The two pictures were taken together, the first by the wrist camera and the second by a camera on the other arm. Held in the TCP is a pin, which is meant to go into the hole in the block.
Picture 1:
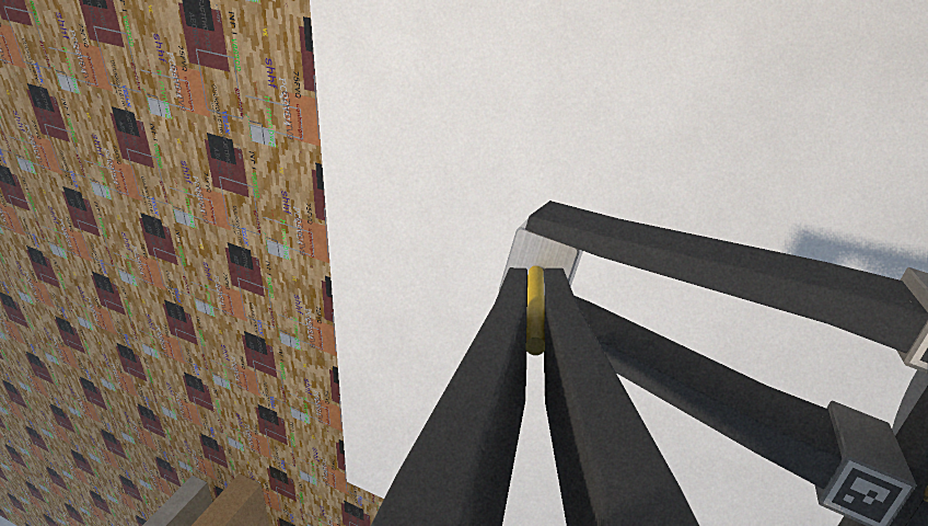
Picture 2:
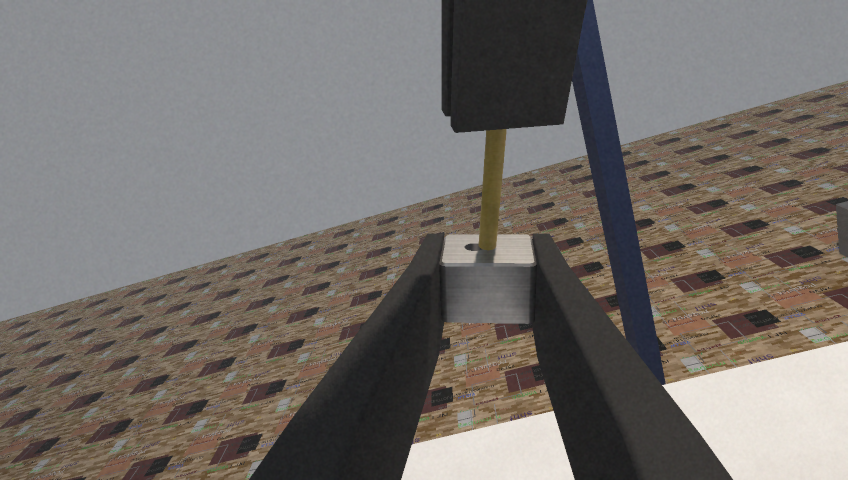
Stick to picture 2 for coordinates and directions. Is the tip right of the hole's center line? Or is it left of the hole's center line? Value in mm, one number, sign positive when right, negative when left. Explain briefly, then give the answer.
Tip at [487, 245], hole at [474, 247]
Gap along the axis ≈ 0.7 mm
Pushed straight in, it lands at [487, 247]
Its miss has a component of 13.1 px right
Scale that way ≈ 3.96 px/mm
Offset = 13.1 / 3.96 = 3.3 mm
So: +3.3

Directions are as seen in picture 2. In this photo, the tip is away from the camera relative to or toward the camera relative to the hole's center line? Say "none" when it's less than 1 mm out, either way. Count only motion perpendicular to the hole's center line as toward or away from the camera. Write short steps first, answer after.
Picture 2: tip at [487, 245], hole at [474, 247]
Picture 1: tip at [535, 272], hole at [532, 281]
Let g be the gap along the axis, d the offset away from picture 2's camera, and s the offset to the right in picture 2
s ≈ 3.3 mm
In picture 2 it looks 0.5 mm out along the axis: 0.92 g + 0.39 d = 0.5
In picture 1 it looks -0.7 mm across the axis (right is positive): -0.96 d - 0.3 s = -0.7
Solving: g = 0.7 mm, d = -0.3 mm
So: none

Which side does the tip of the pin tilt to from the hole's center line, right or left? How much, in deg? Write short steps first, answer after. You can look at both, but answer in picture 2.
Tip at [487, 245]
20 mm back along its center line: [492, 174]
If it were straight, that would be at [487, 168]
The difference has a component of 5.2 px right
At about 4.26 px/mm, that's 5.2 / 4.26 = 1.2 mm
Its back end leans asin(1.2 / 20) = 3° that way, so its tip points left
So: Left, 3°

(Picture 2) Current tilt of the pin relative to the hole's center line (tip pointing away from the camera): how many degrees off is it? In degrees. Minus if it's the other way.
+12
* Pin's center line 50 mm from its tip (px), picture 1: [535, 344]
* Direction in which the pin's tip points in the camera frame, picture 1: [0.11, -0.30, 0.95]
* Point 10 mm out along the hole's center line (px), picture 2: [474, 209]
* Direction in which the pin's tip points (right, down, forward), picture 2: [0.00, 0.82, 0.57]
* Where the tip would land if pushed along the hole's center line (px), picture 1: [536, 272]

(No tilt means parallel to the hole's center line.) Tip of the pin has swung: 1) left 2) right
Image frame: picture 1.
1

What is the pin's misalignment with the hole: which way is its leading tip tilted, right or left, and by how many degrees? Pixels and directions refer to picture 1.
Left, 13 degrees

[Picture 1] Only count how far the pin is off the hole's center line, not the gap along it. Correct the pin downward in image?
Yes
